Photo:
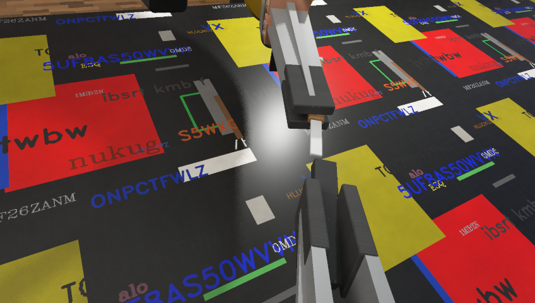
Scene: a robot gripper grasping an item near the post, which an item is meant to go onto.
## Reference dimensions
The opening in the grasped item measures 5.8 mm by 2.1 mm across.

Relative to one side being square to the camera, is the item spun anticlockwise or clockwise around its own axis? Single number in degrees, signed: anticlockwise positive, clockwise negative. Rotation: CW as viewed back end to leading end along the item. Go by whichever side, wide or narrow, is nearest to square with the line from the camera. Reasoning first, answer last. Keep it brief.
Across its leading end, its midline runs from (312, 161) to (334, 166)
Square to the camera, that would run from (312, 164) to (334, 163)
So it's rolled about 19° clockwise
Final answer: -19
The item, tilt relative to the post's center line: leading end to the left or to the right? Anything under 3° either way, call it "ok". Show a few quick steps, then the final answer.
Leading end at (323, 164)
20 mm back along its center line: (324, 201)
If it were straight, that would be at (324, 201)
The difference has a component of 0.1 px to the right
At about 2.47 px/mm, that's 0.1 / 2.47 = 0.0 mm
Its back end leans asin(0.0 / 20) = 0° that way
Final answer: ok
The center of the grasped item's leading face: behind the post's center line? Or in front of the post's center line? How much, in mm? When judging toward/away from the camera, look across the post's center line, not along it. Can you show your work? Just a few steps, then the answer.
Leading end at (323, 164), post at (315, 155)
Gap along the axis ≈ 4.1 mm
Pushed straight on, it lands at (323, 157)
Its miss has a component of 1.5 px away from the viewer
Scale that way ≈ 1.43 px/mm
Offset = 1.5 / 1.43 = 1.0 mm
Final answer: behind, 1.0 mm
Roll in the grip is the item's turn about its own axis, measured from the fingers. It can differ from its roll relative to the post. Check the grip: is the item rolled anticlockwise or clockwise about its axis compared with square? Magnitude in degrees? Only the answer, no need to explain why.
clockwise, 3°
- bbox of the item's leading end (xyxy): [310, 157, 336, 170]
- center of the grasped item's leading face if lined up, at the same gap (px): (315, 162)
